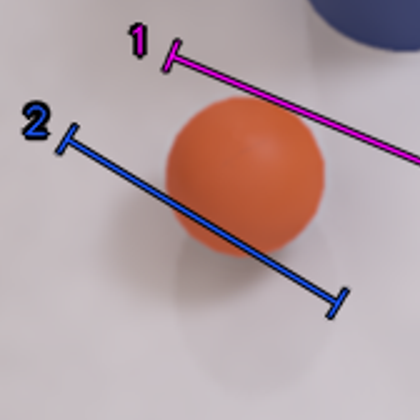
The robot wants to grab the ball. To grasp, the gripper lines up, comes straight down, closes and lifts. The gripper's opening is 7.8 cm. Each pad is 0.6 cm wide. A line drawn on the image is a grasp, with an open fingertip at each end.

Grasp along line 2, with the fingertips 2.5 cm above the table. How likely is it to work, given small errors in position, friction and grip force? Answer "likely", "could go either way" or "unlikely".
unlikely
